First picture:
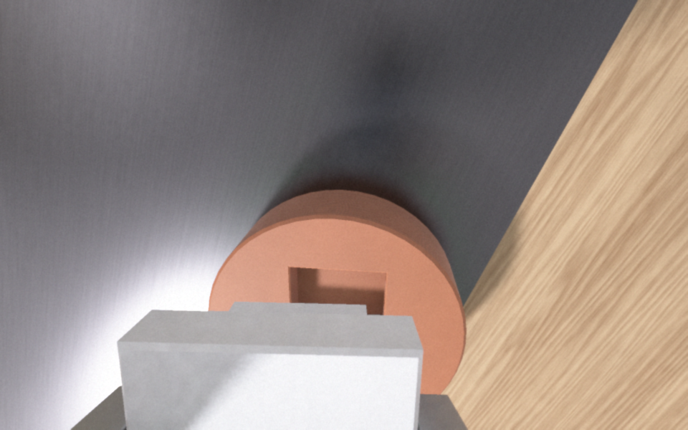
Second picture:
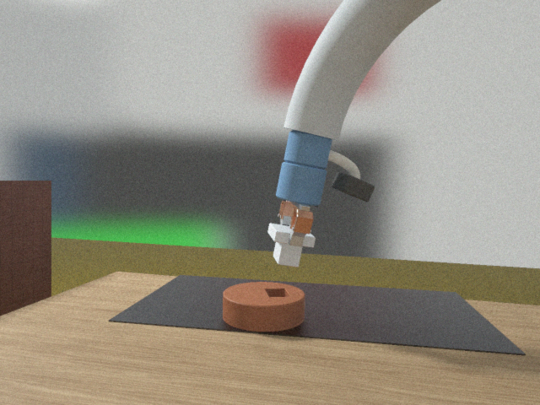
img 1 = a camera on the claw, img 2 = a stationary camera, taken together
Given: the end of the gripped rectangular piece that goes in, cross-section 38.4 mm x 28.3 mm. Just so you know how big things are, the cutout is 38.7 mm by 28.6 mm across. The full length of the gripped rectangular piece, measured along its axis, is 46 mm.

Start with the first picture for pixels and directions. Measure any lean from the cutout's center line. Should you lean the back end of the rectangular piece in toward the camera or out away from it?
away
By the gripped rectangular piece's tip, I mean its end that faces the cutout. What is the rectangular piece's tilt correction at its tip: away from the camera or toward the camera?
The tip needs 10° toward the camera.
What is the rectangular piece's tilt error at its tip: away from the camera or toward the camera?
The tip is off by 10° away from the camera.
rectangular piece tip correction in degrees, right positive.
3
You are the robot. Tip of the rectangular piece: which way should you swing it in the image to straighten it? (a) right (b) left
a
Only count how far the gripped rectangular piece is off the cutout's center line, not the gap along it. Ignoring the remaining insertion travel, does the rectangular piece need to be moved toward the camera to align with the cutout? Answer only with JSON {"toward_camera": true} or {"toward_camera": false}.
{"toward_camera": false}
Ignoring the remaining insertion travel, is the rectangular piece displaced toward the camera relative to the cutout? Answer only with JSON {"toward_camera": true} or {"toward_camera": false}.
{"toward_camera": true}
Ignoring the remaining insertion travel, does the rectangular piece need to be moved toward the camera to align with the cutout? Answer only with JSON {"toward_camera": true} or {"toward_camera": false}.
{"toward_camera": false}
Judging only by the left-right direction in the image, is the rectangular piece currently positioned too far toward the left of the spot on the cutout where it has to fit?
Yes
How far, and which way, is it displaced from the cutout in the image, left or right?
8.6 mm left
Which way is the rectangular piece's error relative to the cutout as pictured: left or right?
Left
